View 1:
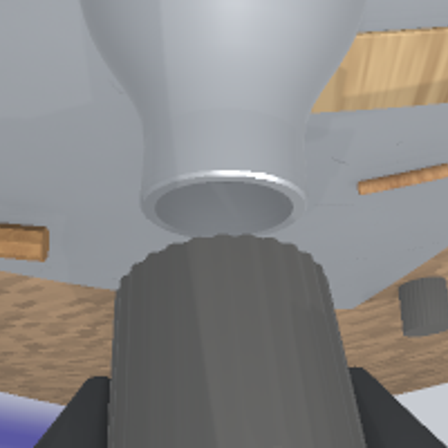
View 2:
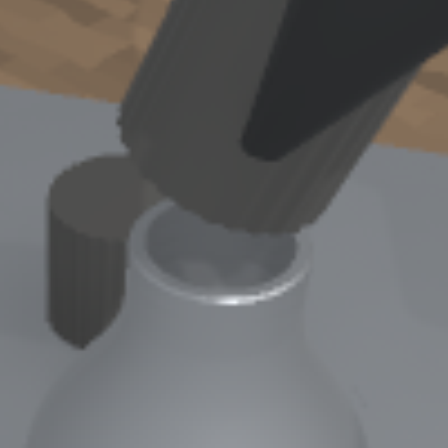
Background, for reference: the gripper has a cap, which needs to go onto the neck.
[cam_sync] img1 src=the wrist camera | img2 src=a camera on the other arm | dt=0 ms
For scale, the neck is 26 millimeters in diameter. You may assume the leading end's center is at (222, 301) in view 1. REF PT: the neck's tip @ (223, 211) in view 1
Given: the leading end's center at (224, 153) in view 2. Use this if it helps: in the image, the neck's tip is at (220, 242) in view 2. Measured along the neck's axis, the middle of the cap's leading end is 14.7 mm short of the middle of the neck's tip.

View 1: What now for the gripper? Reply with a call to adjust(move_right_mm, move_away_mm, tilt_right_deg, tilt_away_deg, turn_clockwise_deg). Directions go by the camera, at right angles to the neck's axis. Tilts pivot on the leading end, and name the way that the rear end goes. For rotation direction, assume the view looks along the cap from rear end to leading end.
adjust(0.1, -0.9, -4, 20, 0)
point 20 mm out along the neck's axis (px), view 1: (222, 334)
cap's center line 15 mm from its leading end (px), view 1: (229, 387)
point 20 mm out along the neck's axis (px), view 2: (235, 120)
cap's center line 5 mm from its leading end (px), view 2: (240, 125)
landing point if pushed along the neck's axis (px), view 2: (214, 241)
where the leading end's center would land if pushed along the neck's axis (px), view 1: (223, 213)
